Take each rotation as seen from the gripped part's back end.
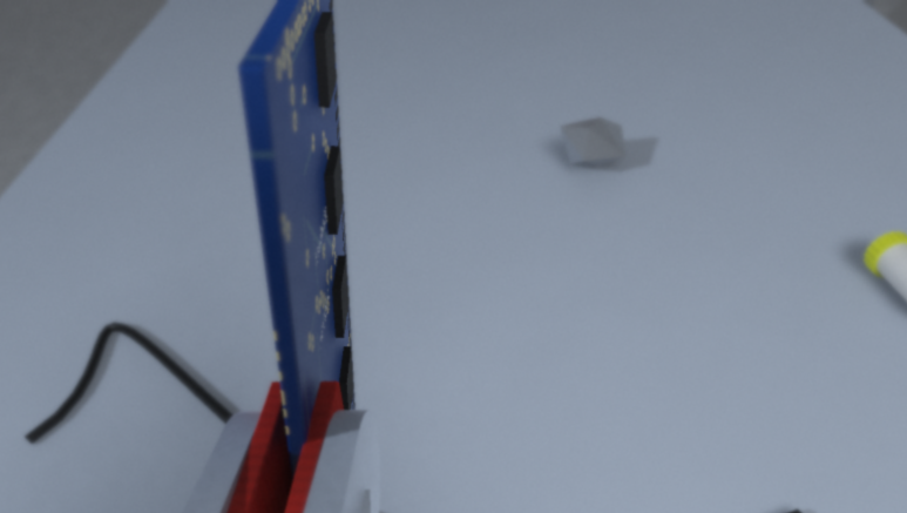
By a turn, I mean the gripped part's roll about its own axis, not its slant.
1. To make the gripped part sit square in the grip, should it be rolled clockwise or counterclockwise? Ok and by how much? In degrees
4° counterclockwise
